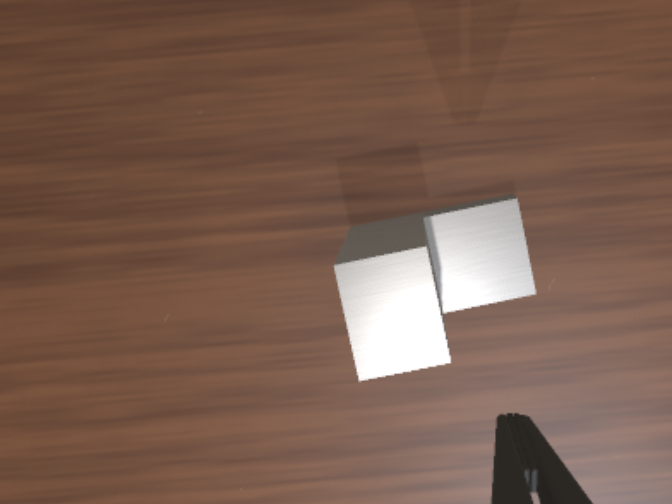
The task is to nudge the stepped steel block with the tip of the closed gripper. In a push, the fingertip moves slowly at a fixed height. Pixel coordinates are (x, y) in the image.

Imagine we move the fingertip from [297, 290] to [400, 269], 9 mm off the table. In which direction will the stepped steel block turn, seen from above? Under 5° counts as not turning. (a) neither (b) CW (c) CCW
a
